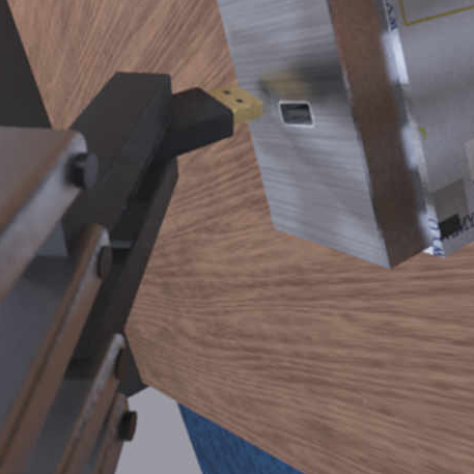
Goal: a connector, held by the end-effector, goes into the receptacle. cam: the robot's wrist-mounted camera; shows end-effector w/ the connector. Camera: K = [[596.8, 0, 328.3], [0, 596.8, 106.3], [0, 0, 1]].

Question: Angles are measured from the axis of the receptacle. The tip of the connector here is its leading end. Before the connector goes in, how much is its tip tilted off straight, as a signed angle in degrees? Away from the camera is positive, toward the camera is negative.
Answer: +5°

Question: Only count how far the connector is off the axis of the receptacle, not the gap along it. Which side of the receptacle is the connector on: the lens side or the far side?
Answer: the far side

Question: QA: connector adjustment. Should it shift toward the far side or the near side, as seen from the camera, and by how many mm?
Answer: Near side, 15 mm

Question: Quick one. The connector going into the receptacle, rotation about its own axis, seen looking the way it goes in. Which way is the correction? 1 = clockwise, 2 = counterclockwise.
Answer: 2

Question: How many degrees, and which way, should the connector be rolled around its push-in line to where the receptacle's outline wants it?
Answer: 25° counterclockwise.

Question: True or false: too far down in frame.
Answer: False

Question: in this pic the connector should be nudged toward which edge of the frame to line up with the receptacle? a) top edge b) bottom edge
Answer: b

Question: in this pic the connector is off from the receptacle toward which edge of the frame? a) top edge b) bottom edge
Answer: a
